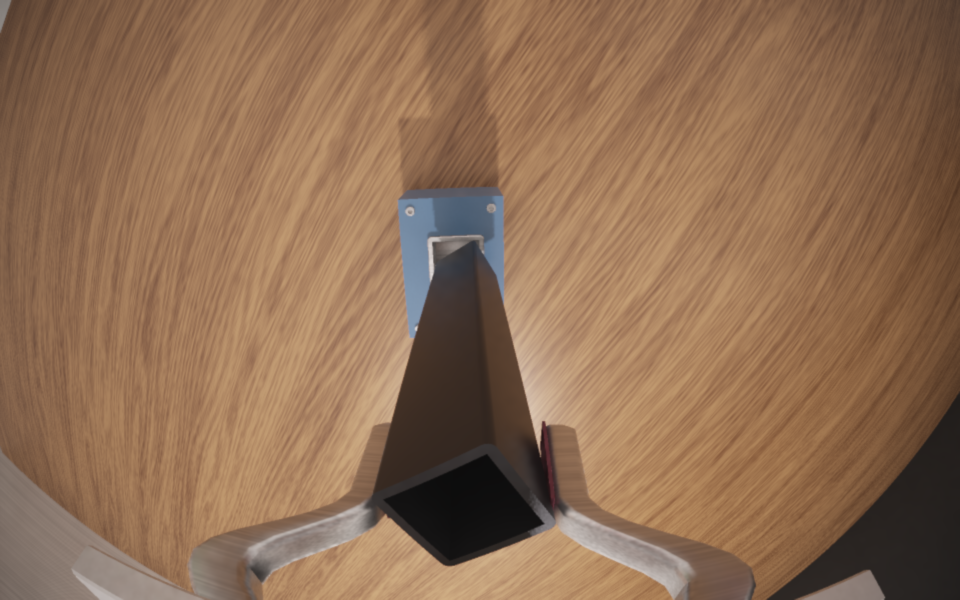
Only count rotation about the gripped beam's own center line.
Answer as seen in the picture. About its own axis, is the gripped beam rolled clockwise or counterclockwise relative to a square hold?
Counterclockwise
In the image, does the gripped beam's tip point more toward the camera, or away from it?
Away
